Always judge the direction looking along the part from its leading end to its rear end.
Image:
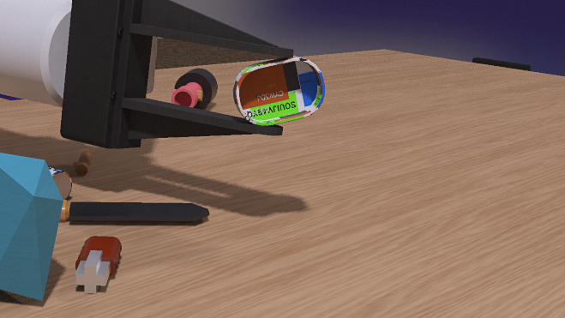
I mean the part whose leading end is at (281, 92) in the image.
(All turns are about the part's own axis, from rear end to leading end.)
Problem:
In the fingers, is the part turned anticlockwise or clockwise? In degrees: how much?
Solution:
20° anticlockwise
